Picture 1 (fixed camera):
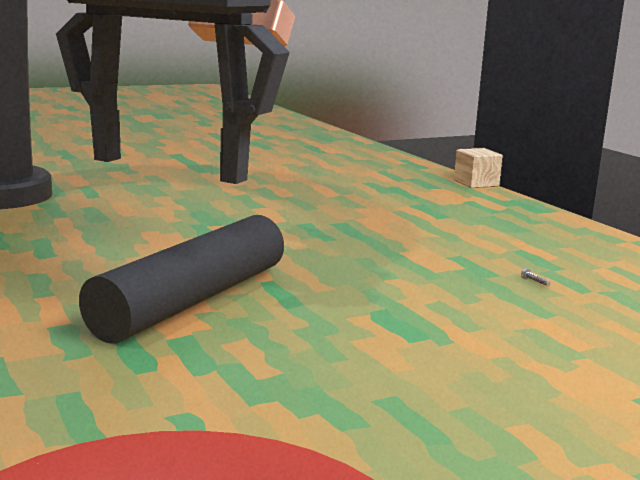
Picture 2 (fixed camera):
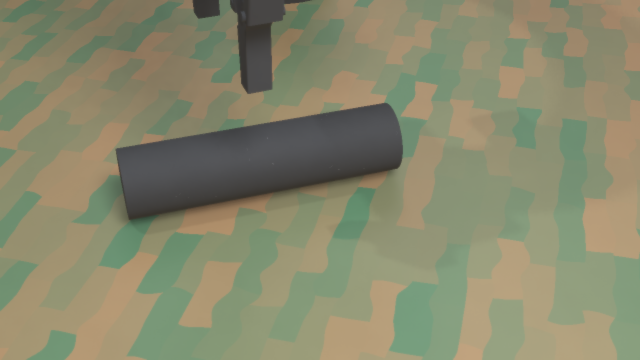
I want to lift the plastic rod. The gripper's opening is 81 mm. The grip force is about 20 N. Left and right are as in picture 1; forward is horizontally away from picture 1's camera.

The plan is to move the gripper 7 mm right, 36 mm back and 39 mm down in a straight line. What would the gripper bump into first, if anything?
Nothing
